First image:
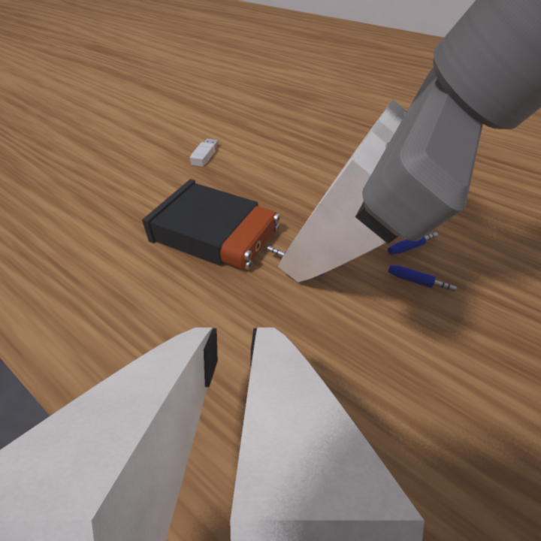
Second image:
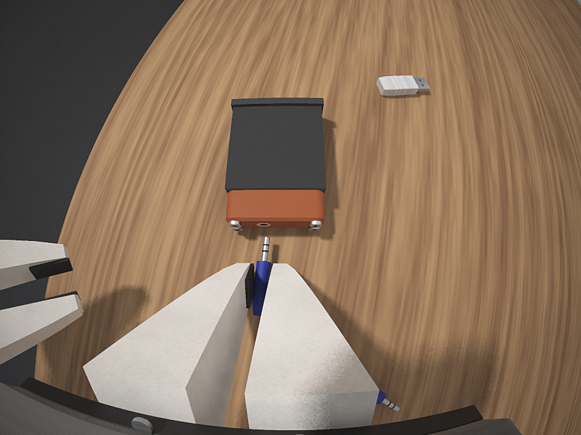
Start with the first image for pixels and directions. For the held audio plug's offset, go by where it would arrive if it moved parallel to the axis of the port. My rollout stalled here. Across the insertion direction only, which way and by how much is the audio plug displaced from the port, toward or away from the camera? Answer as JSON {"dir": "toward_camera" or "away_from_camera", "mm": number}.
{"dir": "away_from_camera", "mm": 1.8}
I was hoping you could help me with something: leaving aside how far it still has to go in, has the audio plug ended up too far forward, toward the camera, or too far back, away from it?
back
